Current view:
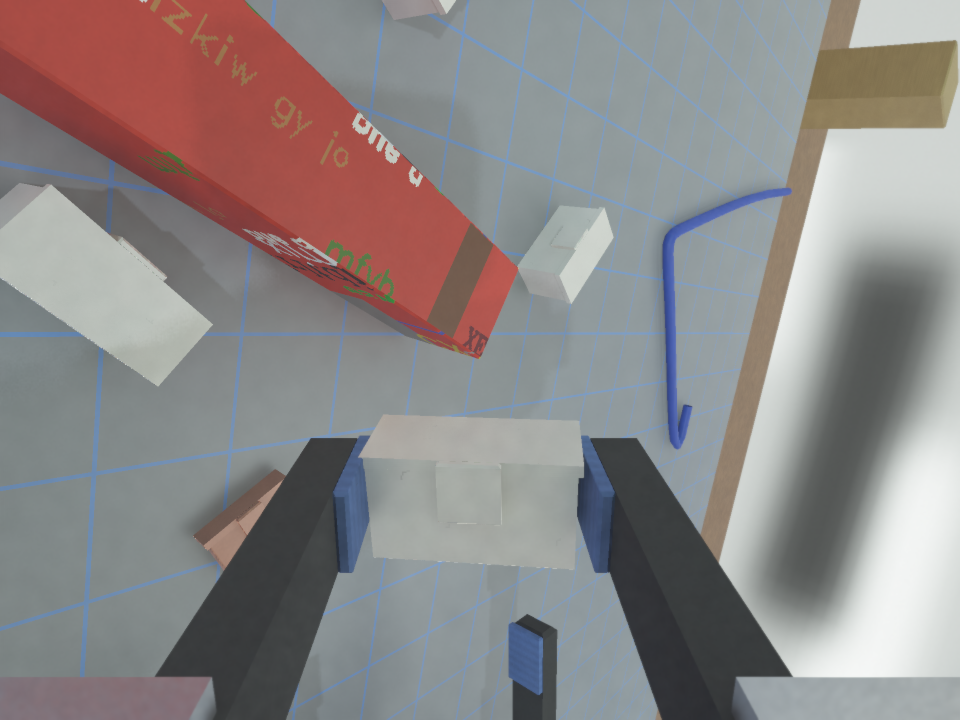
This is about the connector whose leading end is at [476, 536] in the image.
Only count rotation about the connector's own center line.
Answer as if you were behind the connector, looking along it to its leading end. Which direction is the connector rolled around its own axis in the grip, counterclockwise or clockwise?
clockwise
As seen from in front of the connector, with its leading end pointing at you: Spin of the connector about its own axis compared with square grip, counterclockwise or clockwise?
counterclockwise
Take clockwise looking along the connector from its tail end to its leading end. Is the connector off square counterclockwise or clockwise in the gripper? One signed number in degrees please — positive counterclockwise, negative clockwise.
-7
